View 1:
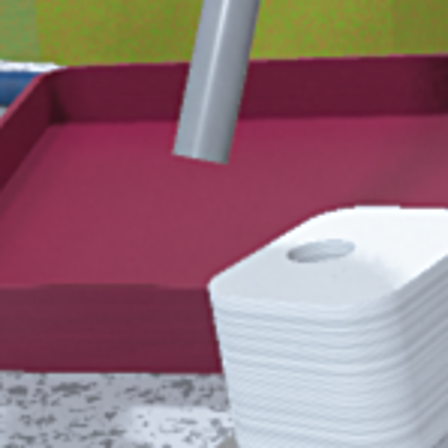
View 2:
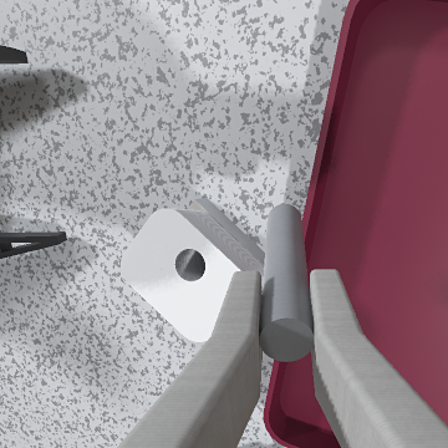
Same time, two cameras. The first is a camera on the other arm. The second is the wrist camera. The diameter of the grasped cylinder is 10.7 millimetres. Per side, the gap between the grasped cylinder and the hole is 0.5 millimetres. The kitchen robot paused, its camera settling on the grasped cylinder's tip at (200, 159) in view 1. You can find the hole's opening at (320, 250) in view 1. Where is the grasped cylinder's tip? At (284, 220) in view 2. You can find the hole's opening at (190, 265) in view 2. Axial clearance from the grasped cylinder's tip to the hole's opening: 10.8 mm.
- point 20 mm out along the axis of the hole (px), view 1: (302, 137)
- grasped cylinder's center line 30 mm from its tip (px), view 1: (231, 5)
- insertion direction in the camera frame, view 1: [0.19, 0.95, 0.24]
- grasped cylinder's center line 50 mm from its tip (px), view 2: (286, 310)
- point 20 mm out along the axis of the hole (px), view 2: (164, 271)
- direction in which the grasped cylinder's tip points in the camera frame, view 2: [0.02, -0.59, 0.81]
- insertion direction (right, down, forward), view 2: [0.22, -0.23, 0.95]
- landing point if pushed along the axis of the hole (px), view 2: (291, 220)
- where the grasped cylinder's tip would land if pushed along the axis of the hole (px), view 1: (209, 212)

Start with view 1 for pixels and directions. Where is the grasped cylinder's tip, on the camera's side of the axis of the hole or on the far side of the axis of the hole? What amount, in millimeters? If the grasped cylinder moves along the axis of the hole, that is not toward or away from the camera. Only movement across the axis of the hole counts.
far side, 35.3 mm

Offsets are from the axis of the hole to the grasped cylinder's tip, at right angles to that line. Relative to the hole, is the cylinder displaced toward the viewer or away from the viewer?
Away from the viewer

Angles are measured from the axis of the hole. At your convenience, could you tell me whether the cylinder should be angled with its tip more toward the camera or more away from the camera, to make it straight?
Away

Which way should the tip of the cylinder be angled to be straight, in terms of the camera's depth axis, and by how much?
Away from the camera, 14°

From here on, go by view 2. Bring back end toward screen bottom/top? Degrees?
Toward screen top, 24°
